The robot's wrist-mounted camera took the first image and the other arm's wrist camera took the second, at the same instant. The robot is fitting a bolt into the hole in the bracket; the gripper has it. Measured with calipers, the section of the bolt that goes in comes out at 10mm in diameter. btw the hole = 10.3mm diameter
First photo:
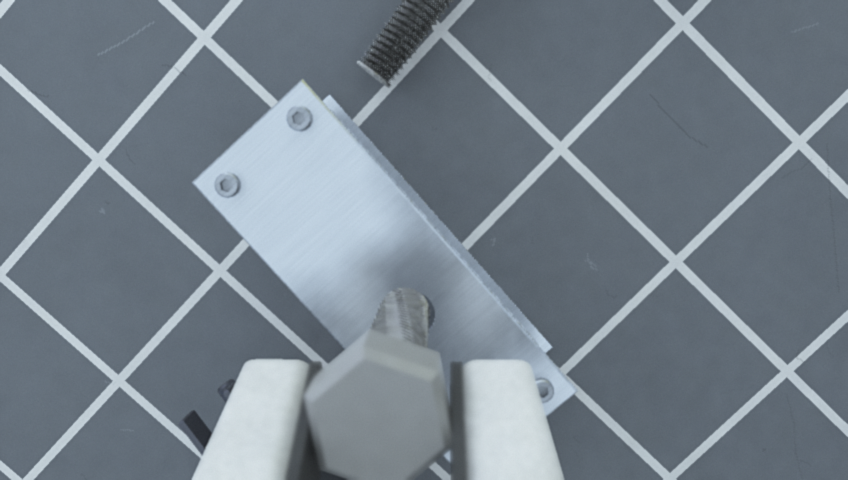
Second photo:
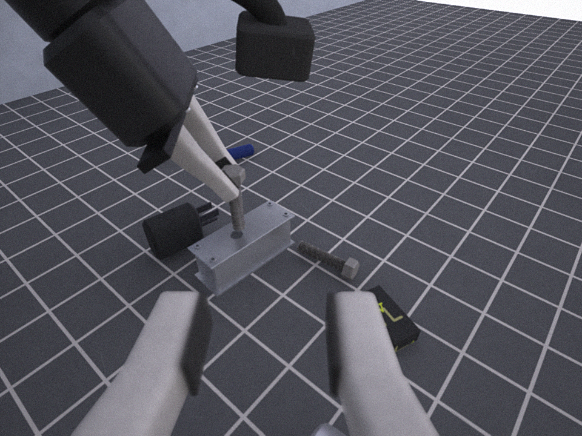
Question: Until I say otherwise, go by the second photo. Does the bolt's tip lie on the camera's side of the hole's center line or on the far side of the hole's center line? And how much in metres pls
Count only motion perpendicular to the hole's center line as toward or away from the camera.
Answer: 0.000 m
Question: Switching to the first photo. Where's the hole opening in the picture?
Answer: [410, 315]
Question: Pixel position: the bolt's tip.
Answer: [404, 311]
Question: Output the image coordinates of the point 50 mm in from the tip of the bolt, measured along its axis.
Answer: [380, 416]
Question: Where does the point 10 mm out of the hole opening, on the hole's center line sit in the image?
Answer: [408, 328]
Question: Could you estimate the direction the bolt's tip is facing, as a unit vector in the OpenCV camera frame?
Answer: [0.03, -0.13, 0.99]
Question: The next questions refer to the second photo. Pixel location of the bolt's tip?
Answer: [238, 226]
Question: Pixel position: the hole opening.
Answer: [236, 234]
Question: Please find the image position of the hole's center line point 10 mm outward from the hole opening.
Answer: [235, 225]
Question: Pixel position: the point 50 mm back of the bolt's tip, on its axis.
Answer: [232, 172]
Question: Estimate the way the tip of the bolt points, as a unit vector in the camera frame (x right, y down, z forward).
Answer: [0.01, 0.76, 0.65]
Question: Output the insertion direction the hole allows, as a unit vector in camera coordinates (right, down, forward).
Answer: [0.01, 0.76, 0.65]
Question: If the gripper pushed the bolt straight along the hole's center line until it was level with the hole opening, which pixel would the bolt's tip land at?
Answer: [239, 233]
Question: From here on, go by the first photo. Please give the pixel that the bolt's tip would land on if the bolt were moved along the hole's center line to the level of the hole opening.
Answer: [406, 302]
